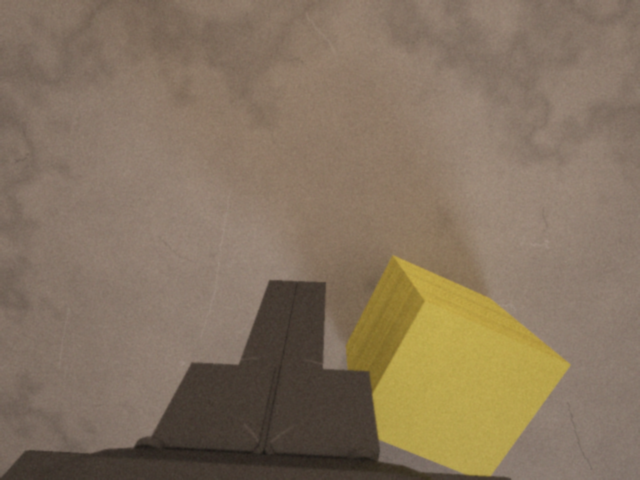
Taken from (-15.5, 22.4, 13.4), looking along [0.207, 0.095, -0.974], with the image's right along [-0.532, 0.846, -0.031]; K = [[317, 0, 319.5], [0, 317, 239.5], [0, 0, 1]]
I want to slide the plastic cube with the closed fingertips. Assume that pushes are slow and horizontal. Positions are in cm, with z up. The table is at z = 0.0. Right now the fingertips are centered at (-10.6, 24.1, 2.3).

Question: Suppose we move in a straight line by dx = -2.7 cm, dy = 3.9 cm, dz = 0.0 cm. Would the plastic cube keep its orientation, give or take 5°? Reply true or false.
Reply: false

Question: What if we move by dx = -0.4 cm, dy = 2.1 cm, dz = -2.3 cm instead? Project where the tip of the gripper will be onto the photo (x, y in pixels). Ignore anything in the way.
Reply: (347, 297)

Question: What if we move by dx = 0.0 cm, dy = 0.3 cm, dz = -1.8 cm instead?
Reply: (307, 288)

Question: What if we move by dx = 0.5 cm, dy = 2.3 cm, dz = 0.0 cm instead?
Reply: (341, 343)
